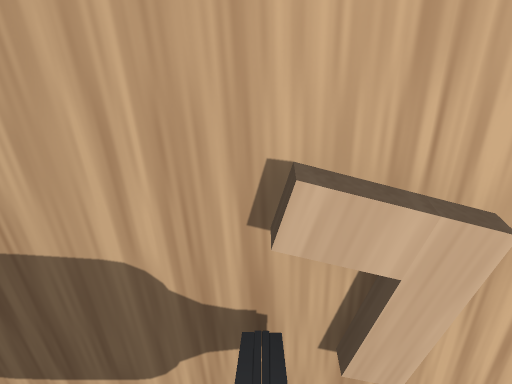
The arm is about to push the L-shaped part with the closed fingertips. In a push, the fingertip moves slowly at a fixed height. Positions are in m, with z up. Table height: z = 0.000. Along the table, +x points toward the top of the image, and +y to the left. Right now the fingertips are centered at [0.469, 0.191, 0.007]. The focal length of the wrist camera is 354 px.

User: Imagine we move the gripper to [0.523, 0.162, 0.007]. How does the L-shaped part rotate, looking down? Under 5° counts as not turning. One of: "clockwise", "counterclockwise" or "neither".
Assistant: clockwise

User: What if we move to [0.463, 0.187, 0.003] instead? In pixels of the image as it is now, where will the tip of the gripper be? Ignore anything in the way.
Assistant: [270, 348]

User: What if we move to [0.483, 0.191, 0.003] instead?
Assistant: [262, 311]

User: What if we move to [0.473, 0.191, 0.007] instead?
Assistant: [261, 338]
